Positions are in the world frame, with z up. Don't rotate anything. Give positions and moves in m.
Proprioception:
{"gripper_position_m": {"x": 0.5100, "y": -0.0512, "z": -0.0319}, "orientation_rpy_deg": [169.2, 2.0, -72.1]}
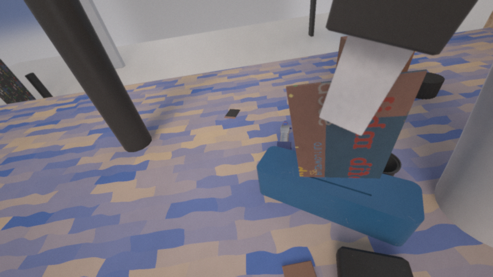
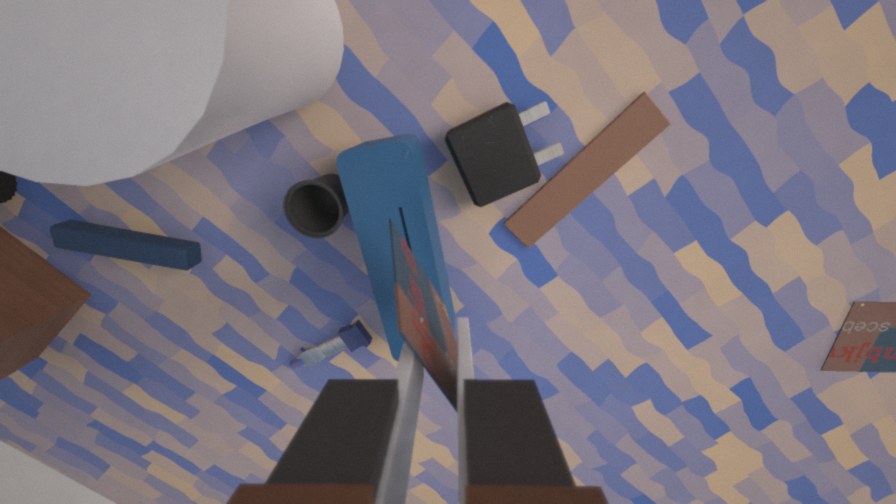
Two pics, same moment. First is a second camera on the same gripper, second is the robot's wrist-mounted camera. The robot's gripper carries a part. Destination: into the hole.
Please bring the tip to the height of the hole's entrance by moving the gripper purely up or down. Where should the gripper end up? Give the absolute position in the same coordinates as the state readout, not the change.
{"x": 0.5100, "y": -0.0512, "z": -0.0481}
